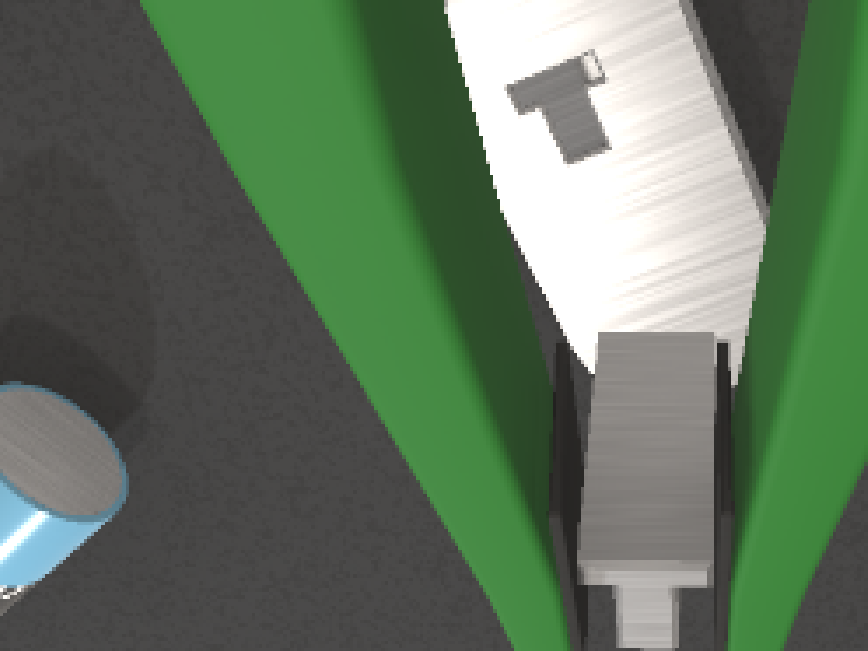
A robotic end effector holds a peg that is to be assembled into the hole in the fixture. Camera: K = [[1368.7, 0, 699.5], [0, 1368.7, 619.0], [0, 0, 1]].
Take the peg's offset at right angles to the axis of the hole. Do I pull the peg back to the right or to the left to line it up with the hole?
left
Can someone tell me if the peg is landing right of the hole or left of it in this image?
It's landing right of it.
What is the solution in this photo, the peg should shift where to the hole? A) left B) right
A
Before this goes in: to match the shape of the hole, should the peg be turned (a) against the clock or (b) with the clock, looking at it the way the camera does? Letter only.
a
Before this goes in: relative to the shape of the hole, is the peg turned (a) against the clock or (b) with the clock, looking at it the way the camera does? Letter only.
b
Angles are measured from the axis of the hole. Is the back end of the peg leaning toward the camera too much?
No
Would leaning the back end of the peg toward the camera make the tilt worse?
No
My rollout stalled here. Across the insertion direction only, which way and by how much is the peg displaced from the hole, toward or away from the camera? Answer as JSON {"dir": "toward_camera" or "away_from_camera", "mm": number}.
{"dir": "away_from_camera", "mm": 3}
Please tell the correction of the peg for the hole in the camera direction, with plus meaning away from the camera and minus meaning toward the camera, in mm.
-3 mm
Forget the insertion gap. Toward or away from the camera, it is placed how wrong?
Too far away from the camera
